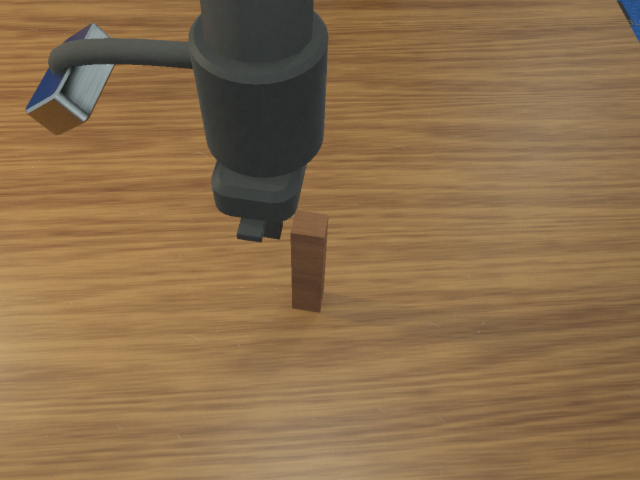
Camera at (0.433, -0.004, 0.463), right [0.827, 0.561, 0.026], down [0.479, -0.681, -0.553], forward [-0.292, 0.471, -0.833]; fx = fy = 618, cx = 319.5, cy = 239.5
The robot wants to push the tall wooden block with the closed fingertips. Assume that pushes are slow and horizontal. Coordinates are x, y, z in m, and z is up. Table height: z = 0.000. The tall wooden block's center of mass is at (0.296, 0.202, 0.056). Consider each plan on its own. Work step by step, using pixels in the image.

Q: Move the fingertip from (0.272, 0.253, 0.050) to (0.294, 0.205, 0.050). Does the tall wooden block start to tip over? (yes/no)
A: Center of mass: (308, 265)
Path: (320, 211) to (309, 265)
The push is 0.050 m up, and the edge of the base is 0.010 m past the center of mass.
Tipping takes table friction over about 0.2, and most tables have more.
Answer: yes

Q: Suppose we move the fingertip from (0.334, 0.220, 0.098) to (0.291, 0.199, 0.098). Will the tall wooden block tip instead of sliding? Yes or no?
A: Center of mass: (308, 265)
Path: (368, 243) to (302, 234)
The push is 0.098 m up, and the edge of the base is 0.012 m past the center of mass.
Tipping takes table friction over about 0.1, and most tables have more.
Answer: Yes
